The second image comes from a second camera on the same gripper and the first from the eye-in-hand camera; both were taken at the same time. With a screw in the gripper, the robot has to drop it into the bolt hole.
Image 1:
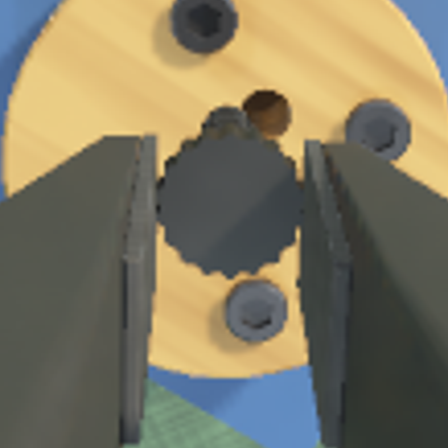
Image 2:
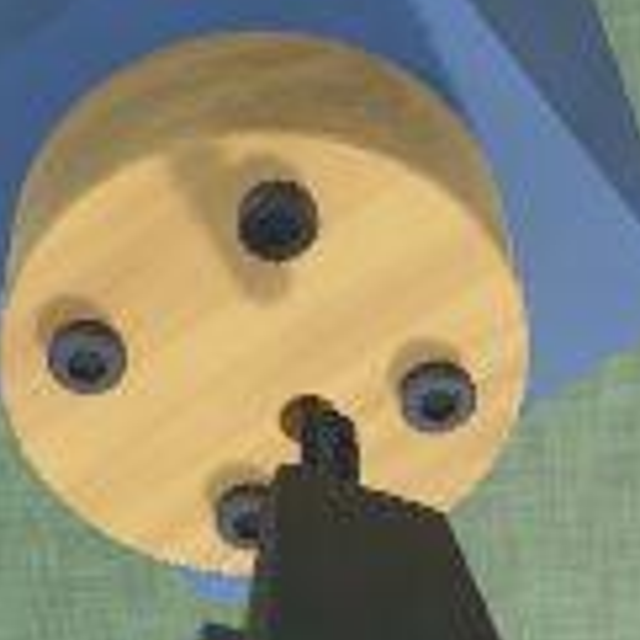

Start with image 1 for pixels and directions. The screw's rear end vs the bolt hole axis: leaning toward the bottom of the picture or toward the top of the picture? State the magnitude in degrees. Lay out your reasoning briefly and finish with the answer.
Leading end at [227, 129]
20 mm back along its center line: [229, 187]
If it were straight, that would be at [233, 180]
The difference has a component of 7.0 px toward the bottom of the picture
At about 11.67 px/mm, that's 7.0 / 11.67 = 0.6 mm
Its rear end leans asin(0.6 / 20) = 2° that way, so its leading end points toward the top of the picture
=> Down, 2°
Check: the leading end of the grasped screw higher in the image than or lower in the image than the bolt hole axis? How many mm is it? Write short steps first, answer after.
Leading end at [227, 129], bolt hole at [265, 115]
Gap along the axis ≈ 7.4 mm
Pushed straight in, it lands at [225, 114]
Its miss has a component of 1.7 px toward the top of the picture
Scale that way ≈ 9.83 px/mm
Offset = 1.7 / 9.83 = 0.2 mm
=> Higher, 0.2 mm
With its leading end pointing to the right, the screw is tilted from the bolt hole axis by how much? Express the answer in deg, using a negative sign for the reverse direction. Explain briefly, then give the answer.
Leading end at [227, 129]
20 mm back along its center line: [229, 187]
If it were straight, that would be at [233, 180]
The difference has a component of 3.4 px to the left
At about 12.02 px/mm, that's 3.4 / 12.02 = 0.3 mm
Its rear end leans asin(0.3 / 20) = 1° that way, so its leading end points to the right
=> 1
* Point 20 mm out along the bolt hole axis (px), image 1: [276, 161]
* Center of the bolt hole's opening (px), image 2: [308, 419]
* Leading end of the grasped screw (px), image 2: [328, 434]
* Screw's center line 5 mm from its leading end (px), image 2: [330, 469]
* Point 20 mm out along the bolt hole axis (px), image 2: [317, 565]
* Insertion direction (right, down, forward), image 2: [-0.02, -0.63, 0.78]
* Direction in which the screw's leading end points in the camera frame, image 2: [0.00, -0.61, 0.79]
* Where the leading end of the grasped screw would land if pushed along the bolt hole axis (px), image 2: [325, 383]
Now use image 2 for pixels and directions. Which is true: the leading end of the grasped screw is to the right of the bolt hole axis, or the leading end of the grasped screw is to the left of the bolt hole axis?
Right
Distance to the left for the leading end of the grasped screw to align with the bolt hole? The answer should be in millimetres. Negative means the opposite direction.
1.7
